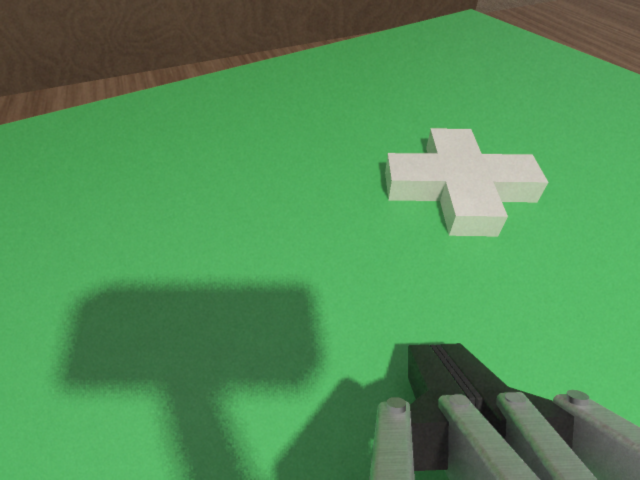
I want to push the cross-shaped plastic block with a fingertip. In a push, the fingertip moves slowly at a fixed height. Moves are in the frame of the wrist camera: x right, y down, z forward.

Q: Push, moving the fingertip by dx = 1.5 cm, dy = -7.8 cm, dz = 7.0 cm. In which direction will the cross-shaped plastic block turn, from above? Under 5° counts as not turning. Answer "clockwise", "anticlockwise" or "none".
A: clockwise

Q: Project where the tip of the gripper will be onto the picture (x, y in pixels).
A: (422, 170)

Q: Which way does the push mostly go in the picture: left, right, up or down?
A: up

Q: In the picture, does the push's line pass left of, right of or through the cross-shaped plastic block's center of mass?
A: Left of it

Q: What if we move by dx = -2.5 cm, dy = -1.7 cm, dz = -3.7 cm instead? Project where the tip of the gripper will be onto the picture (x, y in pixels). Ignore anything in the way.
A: (379, 340)
